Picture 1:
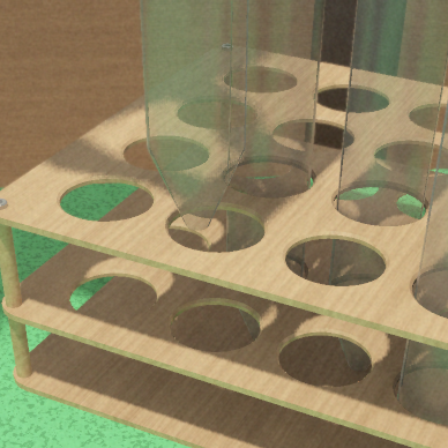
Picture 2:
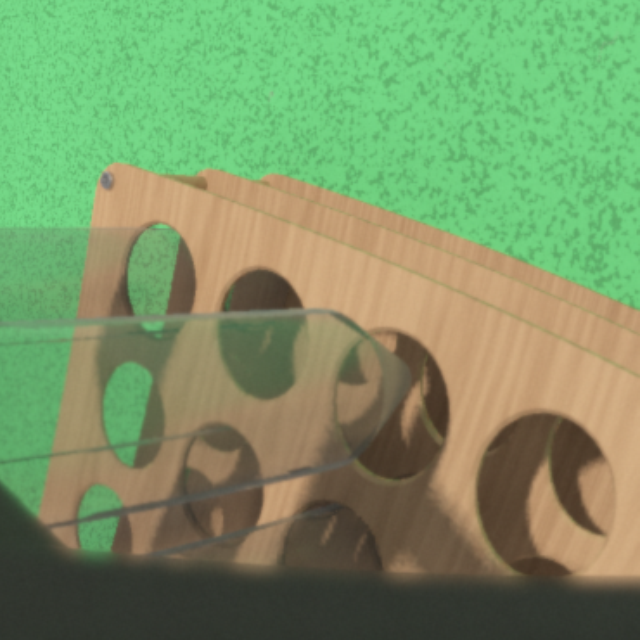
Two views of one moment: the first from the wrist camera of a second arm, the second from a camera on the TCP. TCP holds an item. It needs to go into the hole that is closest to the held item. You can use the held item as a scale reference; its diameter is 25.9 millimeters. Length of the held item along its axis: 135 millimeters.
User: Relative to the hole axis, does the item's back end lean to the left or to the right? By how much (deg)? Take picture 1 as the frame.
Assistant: 1° left
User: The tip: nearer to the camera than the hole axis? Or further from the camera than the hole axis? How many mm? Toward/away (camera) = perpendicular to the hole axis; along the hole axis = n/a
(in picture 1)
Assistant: 5 mm nearer
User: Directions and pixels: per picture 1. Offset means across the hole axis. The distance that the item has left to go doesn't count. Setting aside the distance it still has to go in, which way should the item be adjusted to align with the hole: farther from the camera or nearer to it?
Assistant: Farther
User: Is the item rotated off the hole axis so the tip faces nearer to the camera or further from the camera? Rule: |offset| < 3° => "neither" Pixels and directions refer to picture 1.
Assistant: neither
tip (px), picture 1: [197, 224]
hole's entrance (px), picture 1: [216, 226]
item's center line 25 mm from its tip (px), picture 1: [196, 138]
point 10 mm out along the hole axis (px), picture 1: [217, 193]
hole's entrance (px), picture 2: [385, 406]
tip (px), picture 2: [397, 377]
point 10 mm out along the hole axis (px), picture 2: [355, 413]
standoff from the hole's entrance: 3 mm
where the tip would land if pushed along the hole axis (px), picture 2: [406, 376]
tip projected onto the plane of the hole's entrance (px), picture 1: [197, 235]
